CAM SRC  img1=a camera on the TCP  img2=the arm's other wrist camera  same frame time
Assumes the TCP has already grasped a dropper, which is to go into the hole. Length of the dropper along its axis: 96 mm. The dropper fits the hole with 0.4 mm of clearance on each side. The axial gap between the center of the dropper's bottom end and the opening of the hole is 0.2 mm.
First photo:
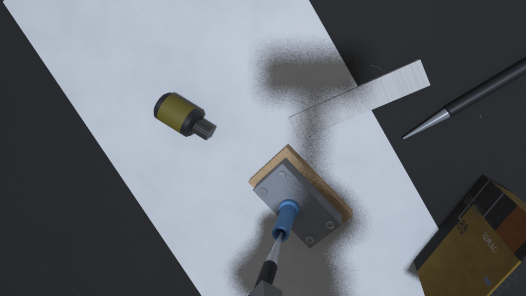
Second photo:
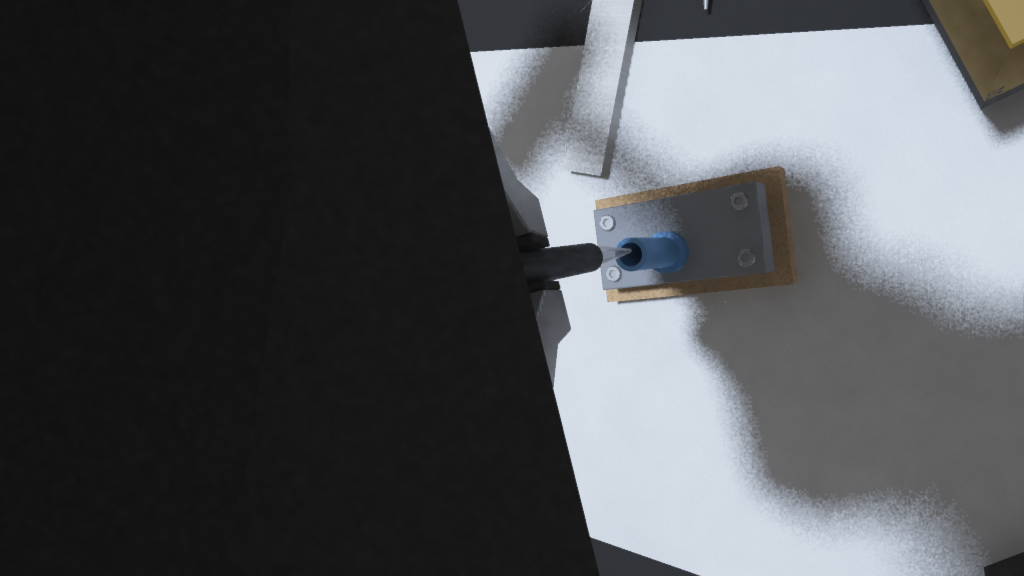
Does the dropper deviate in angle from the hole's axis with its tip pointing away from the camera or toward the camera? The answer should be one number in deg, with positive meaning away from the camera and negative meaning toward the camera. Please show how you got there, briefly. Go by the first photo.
If it were straight, the dropper would be seen about 31° from end-on
It's seen about 34° from end-on
Its tail end leans 34 - 31 = 3° away from the camera, so its tip points toward the camera
Answer: -3
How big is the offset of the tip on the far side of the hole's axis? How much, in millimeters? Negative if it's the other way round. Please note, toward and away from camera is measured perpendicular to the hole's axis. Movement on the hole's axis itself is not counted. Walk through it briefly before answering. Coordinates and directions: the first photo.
The first photo: tip at [281, 233], hole at [280, 234]
The second photo: tip at [629, 250], hole at [630, 254]
Let g be the gap along the axis, d the offset away from the first photo's camera, and s the offset to the right in the first photo
s ≈ 0.4 mm
In the first photo it looks -0.8 mm out along the axis: 0.52 g + 0.86 d = -0.8
In the second photo it looks 0.2 mm out along the axis: 0.36 g - 0.48 d - 0.8 s = 0.2
Solving: g = 0.1 mm, d = -1.0 mm
Answer: -1.0
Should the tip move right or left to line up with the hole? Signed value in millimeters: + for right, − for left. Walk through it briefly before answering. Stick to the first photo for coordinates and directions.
Tip at [281, 233], hole at [280, 234]
Gap along the axis ≈ 0.2 mm
Pushed straight in, it lands at [281, 233]
Its miss has a component of 0.8 px right
Scale that way ≈ 1.73 px/mm
Offset = 0.8 / 1.73 = 0.5 mm
Answer: -0.5
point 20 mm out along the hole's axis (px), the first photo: [273, 252]
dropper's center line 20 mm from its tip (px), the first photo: [274, 253]
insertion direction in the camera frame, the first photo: [0.22, -0.26, 0.94]
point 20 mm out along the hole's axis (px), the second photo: [603, 256]
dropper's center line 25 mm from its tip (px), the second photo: [598, 256]
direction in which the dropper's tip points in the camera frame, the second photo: [0.48, -0.10, 0.87]
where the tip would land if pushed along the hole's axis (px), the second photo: [629, 250]
